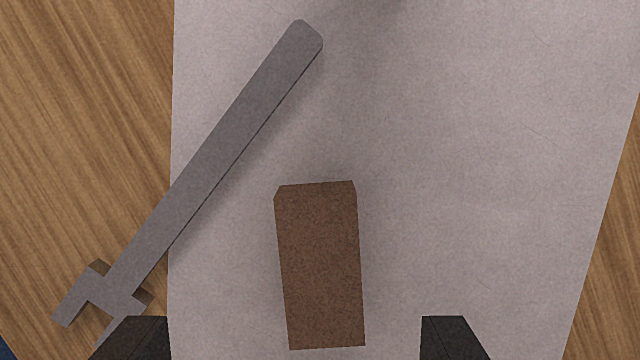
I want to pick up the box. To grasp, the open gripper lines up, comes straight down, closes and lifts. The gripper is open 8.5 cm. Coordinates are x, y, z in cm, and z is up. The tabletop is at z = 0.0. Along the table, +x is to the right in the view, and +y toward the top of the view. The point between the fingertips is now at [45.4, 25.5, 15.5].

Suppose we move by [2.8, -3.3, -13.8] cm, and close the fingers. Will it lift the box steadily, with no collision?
No.

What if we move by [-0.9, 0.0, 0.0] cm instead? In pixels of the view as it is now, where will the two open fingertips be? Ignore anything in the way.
[143, 343] and [392, 343]

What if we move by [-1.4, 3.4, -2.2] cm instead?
[148, 227] and [372, 227]

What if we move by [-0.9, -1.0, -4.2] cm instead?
[189, 303] and [375, 303]

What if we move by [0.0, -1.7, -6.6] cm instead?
[223, 290] and [385, 290]
